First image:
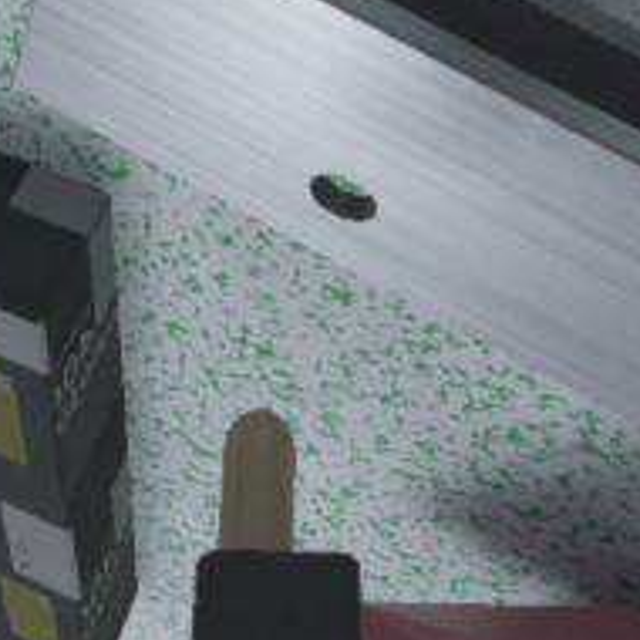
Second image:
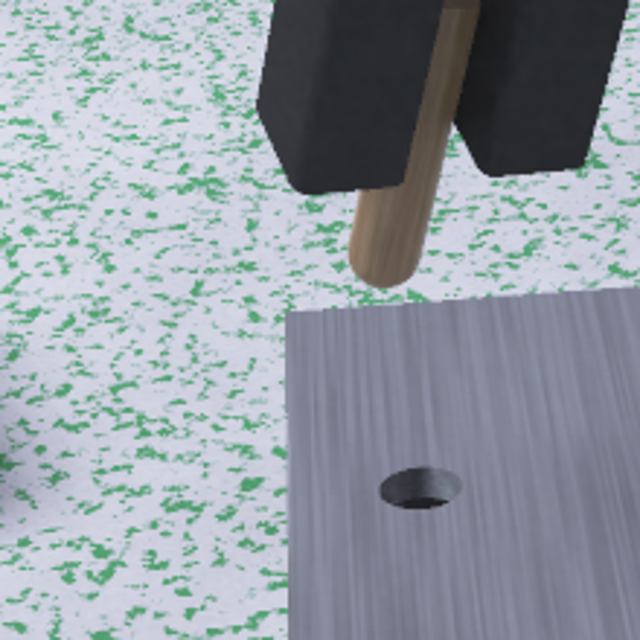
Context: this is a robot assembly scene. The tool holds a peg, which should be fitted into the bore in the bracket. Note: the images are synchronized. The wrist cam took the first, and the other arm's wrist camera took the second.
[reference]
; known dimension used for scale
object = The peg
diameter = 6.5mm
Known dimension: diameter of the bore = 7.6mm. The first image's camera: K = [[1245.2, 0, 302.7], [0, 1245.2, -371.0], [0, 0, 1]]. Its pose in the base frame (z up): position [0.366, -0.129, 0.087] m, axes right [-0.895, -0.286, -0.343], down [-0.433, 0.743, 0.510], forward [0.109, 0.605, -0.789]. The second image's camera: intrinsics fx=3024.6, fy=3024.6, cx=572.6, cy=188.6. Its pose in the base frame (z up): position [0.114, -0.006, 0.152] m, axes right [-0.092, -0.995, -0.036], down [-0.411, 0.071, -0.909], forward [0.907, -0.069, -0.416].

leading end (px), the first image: [260, 414]
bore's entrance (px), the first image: [343, 197]
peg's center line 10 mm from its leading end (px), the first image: [256, 534]
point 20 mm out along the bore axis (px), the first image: [273, 389]
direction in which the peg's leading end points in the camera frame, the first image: [0.01, -0.44, 0.90]
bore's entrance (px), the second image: [420, 488]
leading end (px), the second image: [378, 278]
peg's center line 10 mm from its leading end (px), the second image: [397, 192]
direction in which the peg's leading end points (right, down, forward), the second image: [-0.21, 0.75, 0.63]
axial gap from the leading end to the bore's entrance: 21.4 mm
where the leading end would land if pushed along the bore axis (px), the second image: [393, 490]
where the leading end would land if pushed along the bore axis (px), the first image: [336, 209]
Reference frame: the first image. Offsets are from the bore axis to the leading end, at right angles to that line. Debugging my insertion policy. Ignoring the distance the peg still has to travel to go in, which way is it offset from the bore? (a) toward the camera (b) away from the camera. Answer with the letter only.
b
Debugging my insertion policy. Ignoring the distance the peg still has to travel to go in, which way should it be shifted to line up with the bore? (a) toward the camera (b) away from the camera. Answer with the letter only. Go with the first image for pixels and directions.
a
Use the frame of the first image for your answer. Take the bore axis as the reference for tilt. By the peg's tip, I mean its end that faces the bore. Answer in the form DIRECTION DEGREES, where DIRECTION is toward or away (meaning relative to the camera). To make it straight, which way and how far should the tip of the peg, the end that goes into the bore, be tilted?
toward 11
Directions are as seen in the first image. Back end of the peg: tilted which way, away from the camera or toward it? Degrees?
Toward the camera, 11°
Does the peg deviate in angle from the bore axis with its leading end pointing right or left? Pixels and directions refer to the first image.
left
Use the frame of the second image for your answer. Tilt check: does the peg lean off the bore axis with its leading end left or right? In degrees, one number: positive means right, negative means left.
-13
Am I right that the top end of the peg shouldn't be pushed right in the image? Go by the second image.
Yes
